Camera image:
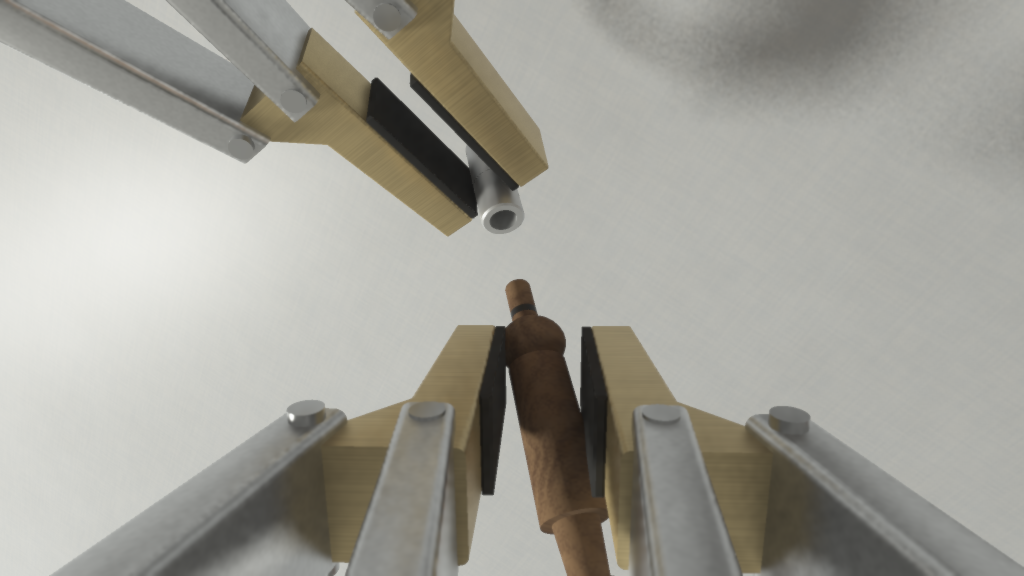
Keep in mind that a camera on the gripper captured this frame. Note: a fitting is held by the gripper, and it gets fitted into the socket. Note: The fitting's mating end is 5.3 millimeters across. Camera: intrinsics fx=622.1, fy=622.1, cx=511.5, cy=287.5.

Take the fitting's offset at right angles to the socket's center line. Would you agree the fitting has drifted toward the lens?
No
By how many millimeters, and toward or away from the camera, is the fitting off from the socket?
6 mm away from the camera.
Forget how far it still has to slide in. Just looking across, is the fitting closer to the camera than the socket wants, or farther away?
farther away
